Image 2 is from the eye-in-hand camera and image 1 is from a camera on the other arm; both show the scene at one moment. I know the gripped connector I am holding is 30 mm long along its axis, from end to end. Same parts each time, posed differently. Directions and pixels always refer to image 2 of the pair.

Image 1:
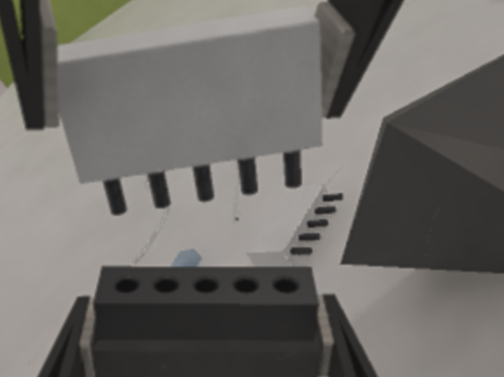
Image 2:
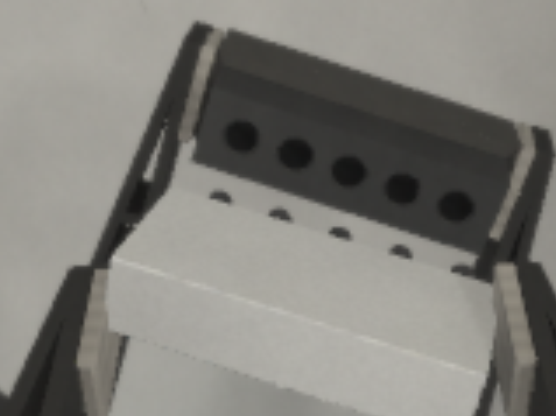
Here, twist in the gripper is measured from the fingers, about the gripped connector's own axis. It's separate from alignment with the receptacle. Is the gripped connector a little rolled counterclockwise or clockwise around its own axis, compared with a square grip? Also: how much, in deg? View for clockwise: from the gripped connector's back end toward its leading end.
14° clockwise
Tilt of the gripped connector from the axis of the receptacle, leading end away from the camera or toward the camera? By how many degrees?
1° away
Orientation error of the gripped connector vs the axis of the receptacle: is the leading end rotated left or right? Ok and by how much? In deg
7° right

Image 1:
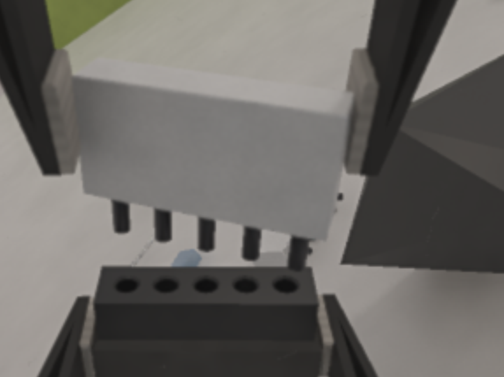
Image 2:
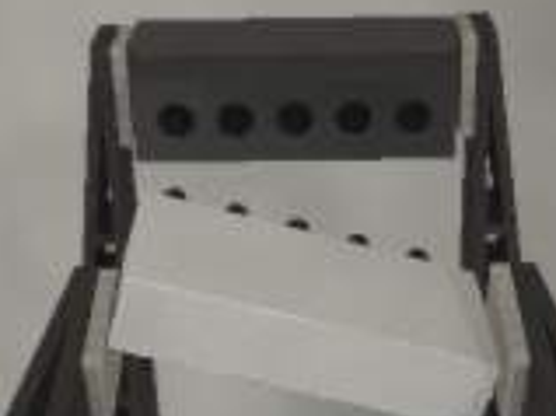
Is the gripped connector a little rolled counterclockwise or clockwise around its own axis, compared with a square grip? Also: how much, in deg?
17° clockwise
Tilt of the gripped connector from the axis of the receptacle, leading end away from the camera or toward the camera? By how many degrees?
0°
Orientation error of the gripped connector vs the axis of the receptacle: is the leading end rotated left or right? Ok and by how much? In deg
2° left
